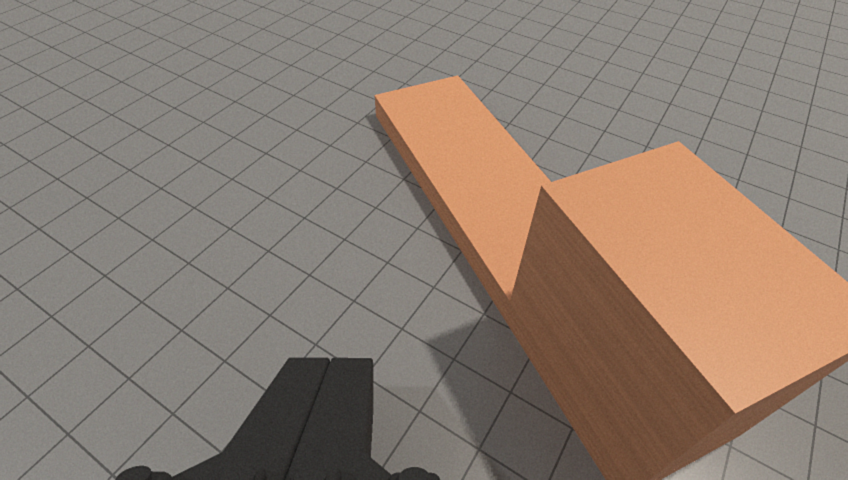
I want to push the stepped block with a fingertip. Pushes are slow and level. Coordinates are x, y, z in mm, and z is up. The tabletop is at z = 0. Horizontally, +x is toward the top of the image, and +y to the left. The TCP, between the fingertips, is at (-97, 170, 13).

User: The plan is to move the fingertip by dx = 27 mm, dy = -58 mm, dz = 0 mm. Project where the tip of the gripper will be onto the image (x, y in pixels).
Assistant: (555, 292)

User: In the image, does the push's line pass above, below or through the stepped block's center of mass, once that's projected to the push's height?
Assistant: Through it

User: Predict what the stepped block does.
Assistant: It slides along with almost no turn.
